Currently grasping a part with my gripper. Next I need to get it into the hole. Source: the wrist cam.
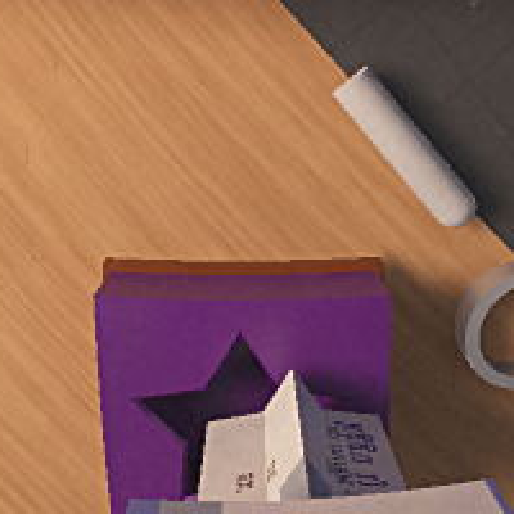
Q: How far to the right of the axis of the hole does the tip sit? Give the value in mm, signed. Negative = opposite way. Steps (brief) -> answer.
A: Tip at (293, 440), hole at (245, 432)
Gap along the axis ≈ 1.4 mm
Pushed straight in, it lands at (293, 438)
Its miss has a component of 48.4 px to the right
Scale that way ≈ 4.47 px/mm
Offset = 48.4 / 4.47 = 10.8 mm
Final answer: 10.8
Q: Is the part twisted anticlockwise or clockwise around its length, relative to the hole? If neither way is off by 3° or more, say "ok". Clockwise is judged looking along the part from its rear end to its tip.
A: ok
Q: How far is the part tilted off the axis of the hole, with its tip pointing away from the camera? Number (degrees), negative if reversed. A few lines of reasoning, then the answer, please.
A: If it were straight, the part would be seen about 29° from end-on
It's seen about 29° from end-on
Its rear end leans 29 - 29 = 0°
Final answer: 0
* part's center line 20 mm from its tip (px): (299, 484)
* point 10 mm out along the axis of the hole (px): (244, 452)
